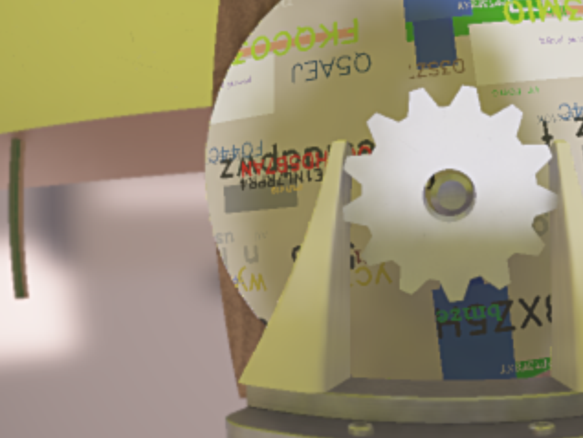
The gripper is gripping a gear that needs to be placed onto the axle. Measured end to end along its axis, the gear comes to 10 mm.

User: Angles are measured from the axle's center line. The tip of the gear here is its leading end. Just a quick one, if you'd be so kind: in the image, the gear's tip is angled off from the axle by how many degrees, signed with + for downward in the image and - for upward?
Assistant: -10°
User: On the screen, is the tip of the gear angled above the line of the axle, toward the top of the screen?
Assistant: Yes
